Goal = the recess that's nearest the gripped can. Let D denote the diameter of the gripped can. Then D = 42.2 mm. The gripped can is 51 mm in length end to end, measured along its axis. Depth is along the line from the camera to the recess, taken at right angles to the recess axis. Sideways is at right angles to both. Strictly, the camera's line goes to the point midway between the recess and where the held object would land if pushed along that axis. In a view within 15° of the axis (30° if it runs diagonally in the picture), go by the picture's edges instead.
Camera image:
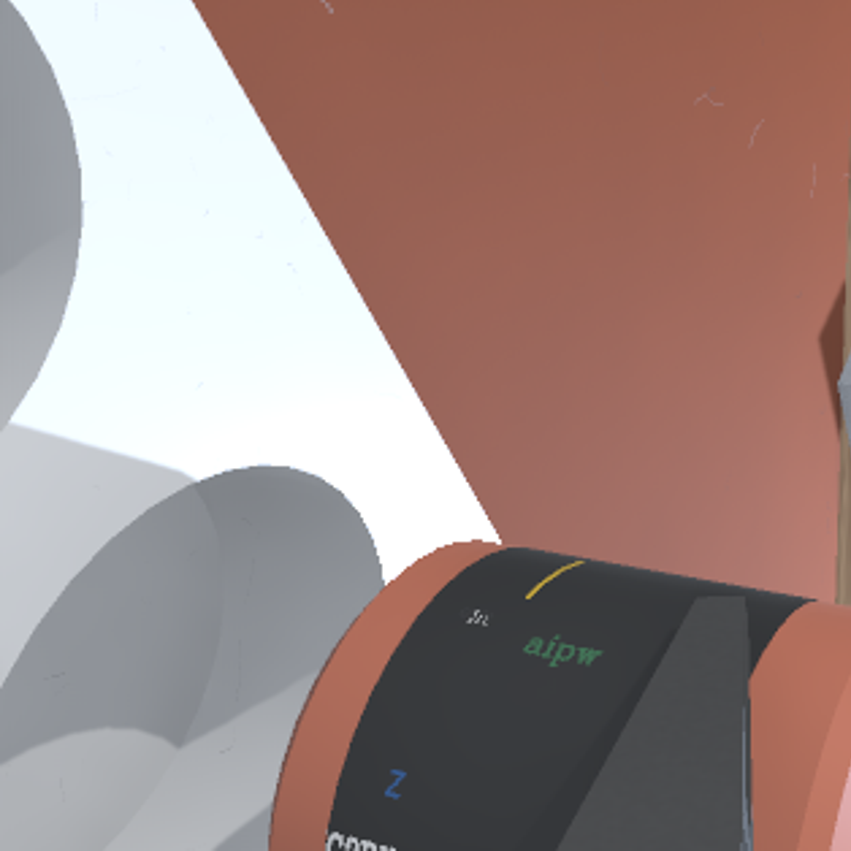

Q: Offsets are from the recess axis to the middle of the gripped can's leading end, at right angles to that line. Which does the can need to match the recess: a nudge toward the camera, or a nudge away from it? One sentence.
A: It needs a nudge toward the camera.
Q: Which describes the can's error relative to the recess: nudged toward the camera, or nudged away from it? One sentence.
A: It's nudged away from the camera.
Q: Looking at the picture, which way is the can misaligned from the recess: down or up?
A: Up
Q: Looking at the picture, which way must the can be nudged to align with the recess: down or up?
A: Down
